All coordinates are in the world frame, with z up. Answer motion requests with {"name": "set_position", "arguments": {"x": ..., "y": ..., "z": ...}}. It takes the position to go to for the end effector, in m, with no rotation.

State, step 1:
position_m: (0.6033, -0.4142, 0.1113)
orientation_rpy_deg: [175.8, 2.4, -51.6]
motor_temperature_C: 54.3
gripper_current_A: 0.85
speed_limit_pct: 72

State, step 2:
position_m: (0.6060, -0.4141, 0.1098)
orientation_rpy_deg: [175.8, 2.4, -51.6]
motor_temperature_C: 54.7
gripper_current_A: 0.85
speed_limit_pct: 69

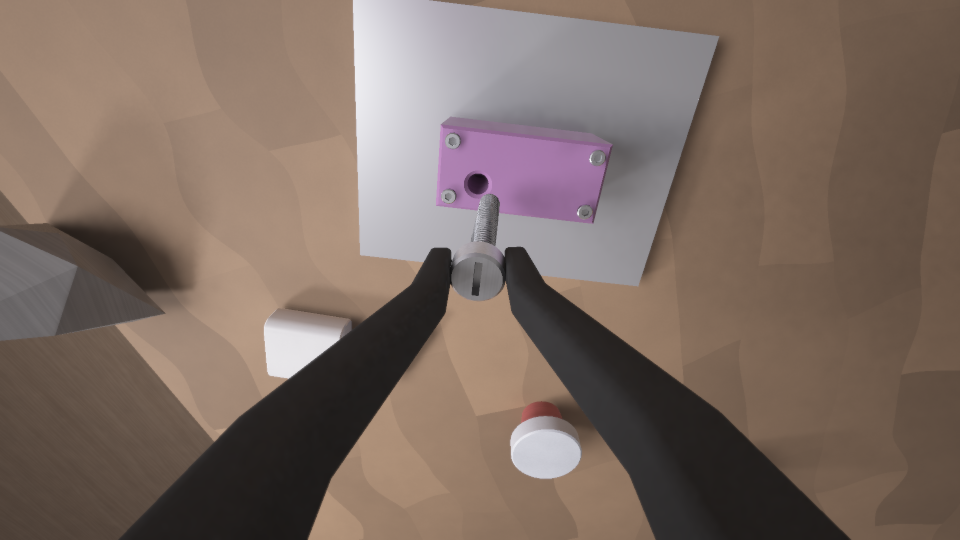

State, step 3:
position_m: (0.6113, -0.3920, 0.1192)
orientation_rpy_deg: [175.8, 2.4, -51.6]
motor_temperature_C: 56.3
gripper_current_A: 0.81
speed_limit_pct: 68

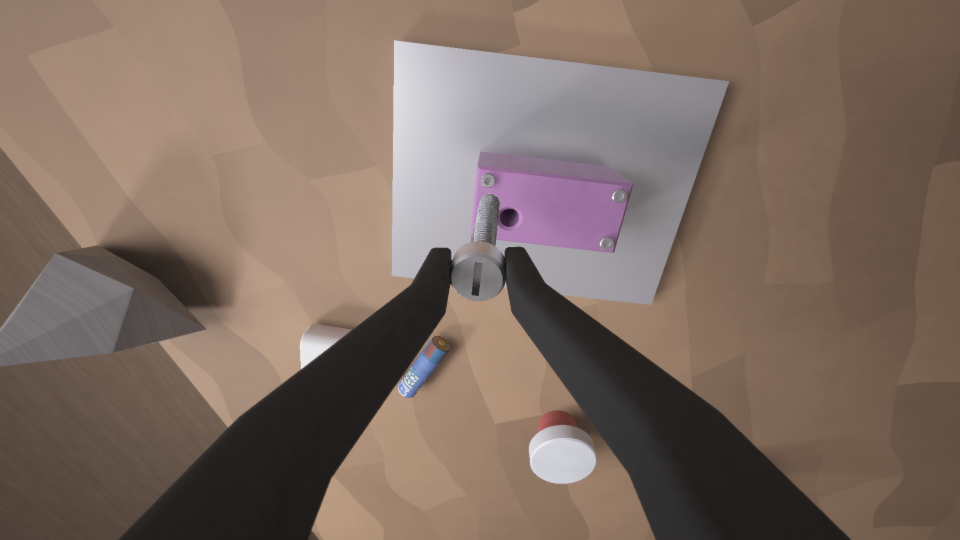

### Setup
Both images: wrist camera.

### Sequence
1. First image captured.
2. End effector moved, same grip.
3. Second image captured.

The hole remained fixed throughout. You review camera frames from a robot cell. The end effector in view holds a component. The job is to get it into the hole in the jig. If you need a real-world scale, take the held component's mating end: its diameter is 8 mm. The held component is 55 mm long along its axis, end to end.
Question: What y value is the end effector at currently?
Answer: -0.3920

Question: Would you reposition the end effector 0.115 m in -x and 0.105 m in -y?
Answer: {"name": "set_position", "arguments": {"x": 0.4963, "y": -0.4970, "z": 0.1192}}
